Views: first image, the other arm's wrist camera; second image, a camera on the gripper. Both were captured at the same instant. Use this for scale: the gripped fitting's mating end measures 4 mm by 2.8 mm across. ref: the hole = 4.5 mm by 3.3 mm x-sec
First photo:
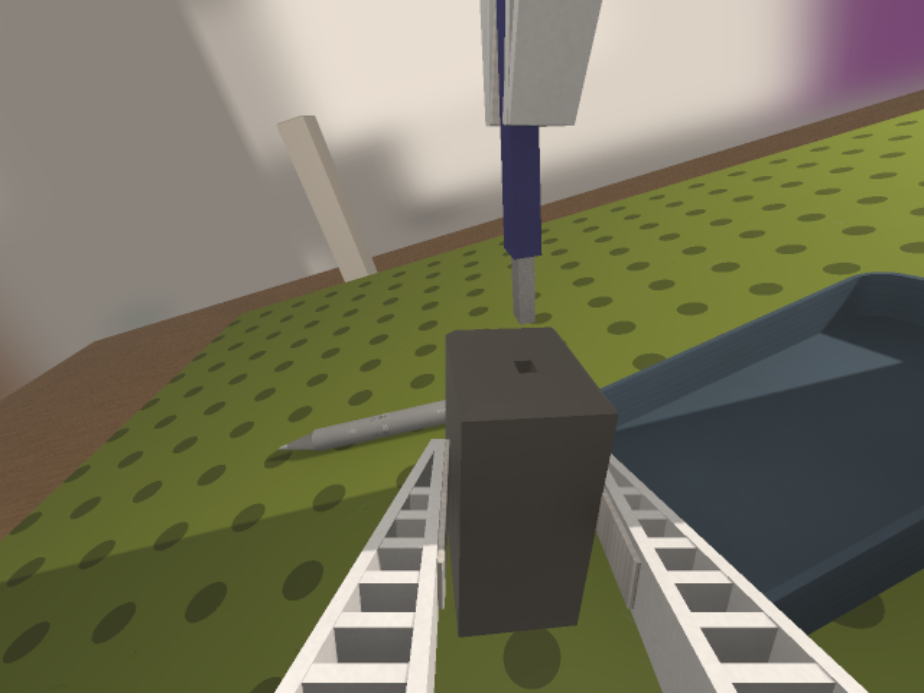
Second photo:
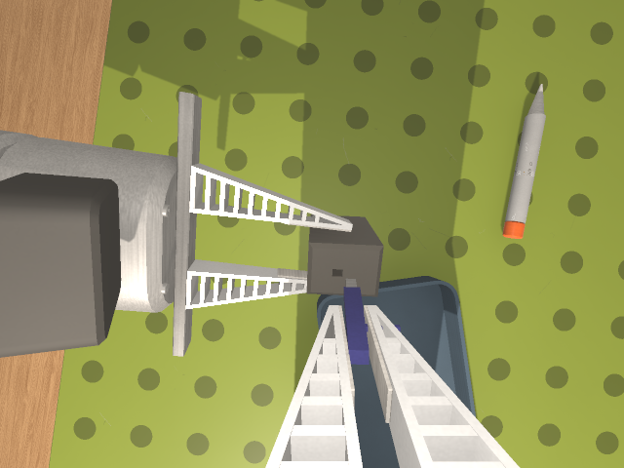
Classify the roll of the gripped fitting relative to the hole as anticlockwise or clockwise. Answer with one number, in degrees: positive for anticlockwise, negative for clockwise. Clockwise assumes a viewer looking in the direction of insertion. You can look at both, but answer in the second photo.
4
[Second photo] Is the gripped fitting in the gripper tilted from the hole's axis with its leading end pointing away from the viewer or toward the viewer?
away
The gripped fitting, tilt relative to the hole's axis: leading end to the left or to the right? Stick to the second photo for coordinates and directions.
right
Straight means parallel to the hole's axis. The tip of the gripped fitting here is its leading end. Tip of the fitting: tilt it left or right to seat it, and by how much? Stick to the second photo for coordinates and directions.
Left by 3°
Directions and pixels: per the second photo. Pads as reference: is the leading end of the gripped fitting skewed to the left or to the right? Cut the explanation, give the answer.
right
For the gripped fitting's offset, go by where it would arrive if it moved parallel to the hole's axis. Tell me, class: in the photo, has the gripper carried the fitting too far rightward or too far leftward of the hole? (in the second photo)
It has carried it too far rightward.
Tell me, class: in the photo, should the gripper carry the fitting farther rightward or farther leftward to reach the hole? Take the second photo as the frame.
It should carry it farther leftward.
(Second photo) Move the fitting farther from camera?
No
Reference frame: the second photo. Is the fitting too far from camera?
Yes
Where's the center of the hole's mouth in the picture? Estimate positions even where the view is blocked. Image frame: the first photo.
(525, 366)
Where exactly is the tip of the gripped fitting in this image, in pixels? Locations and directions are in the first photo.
(524, 318)
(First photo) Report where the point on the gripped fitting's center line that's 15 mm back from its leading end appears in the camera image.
(522, 236)
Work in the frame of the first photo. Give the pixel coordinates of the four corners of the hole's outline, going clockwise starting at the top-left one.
(513, 361), (531, 360), (537, 372), (518, 373)
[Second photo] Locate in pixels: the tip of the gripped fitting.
(350, 281)
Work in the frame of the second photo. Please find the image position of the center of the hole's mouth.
(337, 272)
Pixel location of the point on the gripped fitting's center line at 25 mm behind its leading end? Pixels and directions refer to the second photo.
(353, 306)
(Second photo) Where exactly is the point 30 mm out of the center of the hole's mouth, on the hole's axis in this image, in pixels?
(343, 310)
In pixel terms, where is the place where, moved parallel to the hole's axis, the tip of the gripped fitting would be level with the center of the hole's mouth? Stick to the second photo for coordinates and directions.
(348, 274)
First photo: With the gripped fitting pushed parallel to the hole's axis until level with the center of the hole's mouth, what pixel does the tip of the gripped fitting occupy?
(521, 354)
